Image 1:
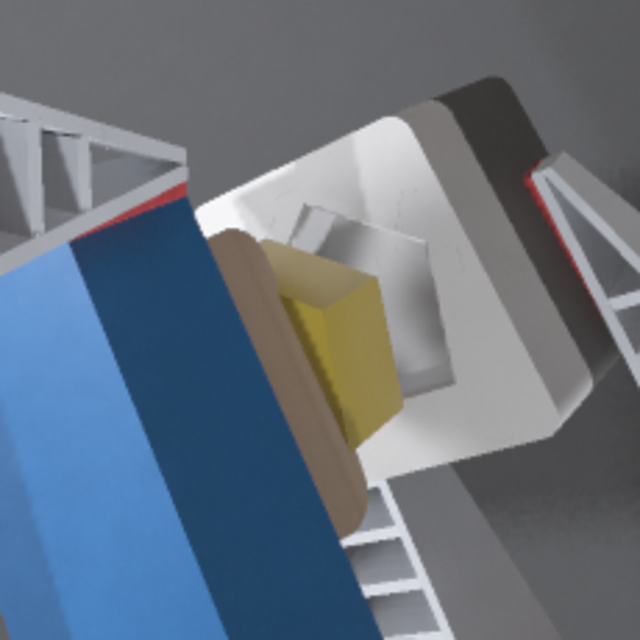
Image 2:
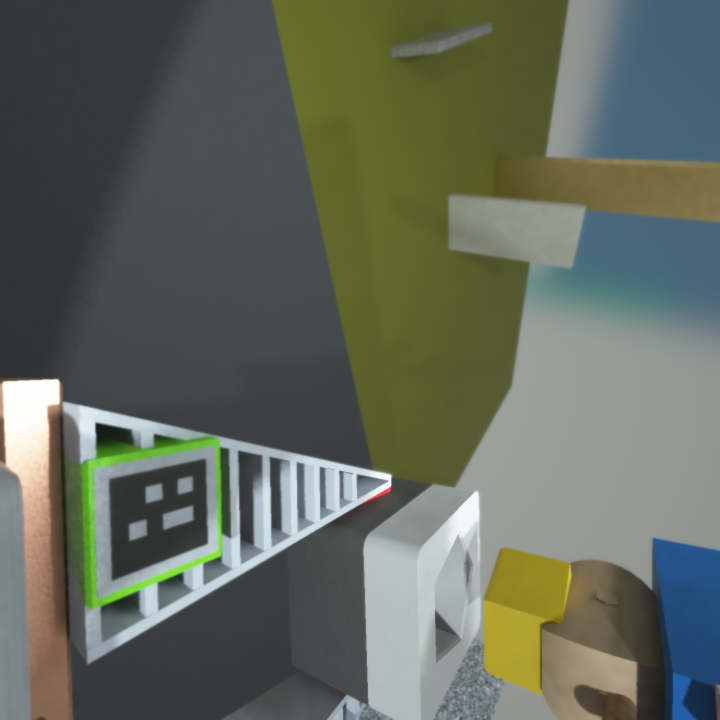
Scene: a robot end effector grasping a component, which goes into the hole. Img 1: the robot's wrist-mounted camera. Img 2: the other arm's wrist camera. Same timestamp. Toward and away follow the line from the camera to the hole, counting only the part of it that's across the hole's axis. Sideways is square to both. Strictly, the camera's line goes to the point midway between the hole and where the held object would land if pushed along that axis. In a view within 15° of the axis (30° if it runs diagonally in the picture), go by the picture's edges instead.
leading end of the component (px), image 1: (317, 335)
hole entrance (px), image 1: (355, 309)
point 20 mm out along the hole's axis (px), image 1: (272, 363)
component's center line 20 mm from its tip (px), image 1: (225, 395)
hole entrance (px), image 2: (454, 594)
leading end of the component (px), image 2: (496, 607)
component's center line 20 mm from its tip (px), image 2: (604, 641)
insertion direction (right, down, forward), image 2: [-0.84, 0.00, 0.54]
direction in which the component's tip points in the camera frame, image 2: [-0.84, -0.01, 0.54]
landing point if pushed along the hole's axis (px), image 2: (454, 593)
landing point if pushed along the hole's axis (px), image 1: (354, 310)

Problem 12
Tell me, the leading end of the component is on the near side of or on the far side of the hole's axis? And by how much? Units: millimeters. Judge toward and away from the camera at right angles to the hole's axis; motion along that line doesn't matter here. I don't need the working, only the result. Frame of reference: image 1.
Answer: 0 mm

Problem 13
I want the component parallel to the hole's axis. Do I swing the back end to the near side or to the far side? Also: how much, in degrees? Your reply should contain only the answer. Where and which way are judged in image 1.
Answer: 0°

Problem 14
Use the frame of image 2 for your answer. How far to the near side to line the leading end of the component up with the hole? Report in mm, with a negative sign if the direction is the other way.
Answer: 0

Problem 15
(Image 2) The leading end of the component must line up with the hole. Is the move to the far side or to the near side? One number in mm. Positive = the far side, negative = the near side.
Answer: 0
